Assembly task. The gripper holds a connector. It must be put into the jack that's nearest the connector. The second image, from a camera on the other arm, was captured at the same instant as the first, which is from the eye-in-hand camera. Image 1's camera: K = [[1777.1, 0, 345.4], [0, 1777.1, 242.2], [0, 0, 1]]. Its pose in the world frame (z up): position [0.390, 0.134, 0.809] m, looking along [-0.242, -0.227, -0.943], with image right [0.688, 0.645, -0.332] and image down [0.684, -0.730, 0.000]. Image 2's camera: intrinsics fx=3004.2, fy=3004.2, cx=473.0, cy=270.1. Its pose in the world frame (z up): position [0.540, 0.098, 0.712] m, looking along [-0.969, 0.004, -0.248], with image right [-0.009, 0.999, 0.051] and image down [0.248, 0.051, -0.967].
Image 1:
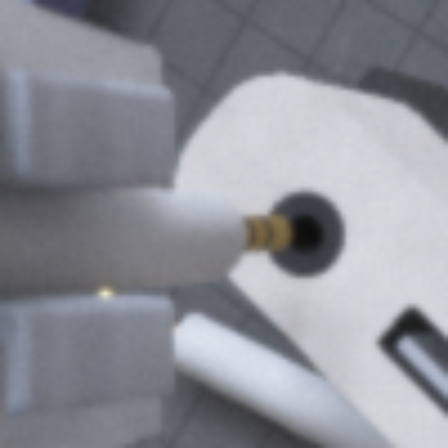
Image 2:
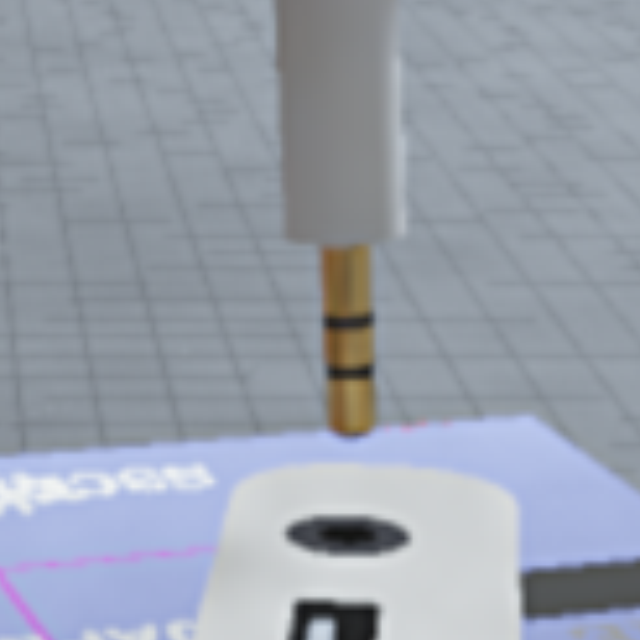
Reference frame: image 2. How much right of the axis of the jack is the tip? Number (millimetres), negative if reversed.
0.0
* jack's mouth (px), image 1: [304, 234]
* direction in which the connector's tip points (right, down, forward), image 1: [0.42, -0.02, 0.91]
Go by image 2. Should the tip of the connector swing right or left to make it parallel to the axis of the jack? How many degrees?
left, 5 deg
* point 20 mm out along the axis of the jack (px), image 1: [225, 233]
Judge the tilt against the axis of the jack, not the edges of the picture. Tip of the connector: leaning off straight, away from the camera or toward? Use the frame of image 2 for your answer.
Toward
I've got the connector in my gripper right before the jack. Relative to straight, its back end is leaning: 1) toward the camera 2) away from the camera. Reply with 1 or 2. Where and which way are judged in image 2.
2
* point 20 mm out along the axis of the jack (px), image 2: [359, 256]
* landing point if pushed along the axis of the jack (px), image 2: [348, 534]
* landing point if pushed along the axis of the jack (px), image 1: [303, 233]
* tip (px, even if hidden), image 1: [276, 233]
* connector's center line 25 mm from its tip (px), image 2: [338, 74]
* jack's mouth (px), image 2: [347, 535]
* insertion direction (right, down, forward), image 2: [-0.05, 0.97, 0.25]
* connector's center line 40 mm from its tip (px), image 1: [38, 242]
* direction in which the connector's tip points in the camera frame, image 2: [0.03, 0.98, 0.20]
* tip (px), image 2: [352, 434]
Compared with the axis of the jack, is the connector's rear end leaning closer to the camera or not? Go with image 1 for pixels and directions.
no
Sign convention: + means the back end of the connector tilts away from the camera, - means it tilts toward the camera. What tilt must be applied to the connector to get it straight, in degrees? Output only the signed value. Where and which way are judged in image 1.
-5
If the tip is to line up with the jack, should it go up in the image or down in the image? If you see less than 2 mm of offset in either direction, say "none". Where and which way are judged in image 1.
none
